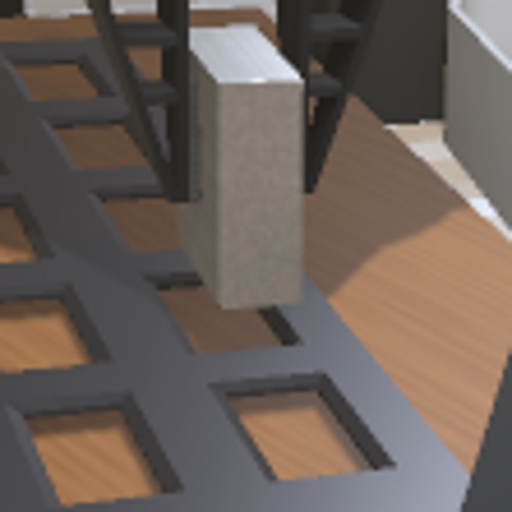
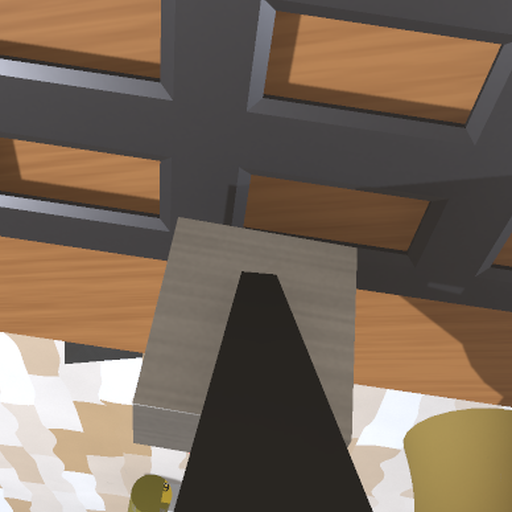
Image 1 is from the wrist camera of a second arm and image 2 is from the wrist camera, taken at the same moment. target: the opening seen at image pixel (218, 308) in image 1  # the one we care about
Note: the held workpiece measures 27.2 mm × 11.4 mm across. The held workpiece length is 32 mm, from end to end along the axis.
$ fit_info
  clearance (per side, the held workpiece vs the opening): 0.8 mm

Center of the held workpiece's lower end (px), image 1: (238, 271)
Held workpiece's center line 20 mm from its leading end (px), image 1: (237, 136)
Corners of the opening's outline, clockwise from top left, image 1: (153, 279), (237, 272), (287, 340), (198, 348)
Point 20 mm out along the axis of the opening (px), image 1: (217, 179)
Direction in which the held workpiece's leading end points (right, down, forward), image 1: [-0.05, 0.88, 0.46]
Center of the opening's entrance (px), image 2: (332, 220)
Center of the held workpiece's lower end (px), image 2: (262, 256)
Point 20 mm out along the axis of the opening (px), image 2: (329, 319)
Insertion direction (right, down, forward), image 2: [0.12, -0.80, 0.59]
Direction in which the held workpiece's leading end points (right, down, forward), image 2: [0.13, -0.79, 0.59]
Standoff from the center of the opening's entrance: 9.7 mm
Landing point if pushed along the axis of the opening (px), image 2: (267, 212)
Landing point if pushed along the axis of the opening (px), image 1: (238, 334)

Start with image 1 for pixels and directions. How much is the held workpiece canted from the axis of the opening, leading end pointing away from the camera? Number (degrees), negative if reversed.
0.9

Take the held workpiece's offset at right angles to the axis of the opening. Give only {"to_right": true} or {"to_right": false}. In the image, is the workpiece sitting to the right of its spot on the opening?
{"to_right": true}

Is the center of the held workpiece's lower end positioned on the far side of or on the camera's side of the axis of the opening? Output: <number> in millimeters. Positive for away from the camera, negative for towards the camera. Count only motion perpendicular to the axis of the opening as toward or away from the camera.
-10.4

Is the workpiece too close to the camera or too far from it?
Too close
